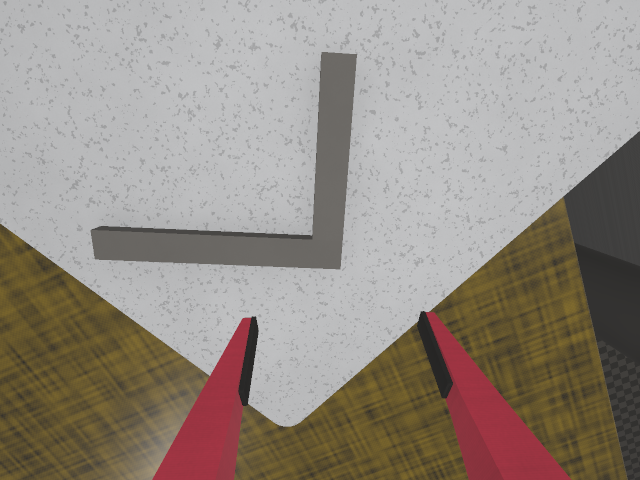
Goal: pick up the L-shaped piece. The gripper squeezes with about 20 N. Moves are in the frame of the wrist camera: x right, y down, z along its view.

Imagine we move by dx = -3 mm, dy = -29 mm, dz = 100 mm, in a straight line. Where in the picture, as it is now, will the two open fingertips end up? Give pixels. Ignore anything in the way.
[280, 248] and [372, 245]

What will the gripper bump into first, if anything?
The L-shaped piece

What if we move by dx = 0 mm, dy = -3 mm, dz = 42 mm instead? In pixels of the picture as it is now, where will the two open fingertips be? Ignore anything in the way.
[272, 298] and [395, 295]

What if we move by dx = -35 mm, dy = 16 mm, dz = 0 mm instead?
[174, 362] and [336, 357]

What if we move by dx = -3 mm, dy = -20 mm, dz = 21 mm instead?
[260, 271] and [399, 267]

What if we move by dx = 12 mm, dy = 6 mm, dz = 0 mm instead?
[285, 337] and [445, 332]
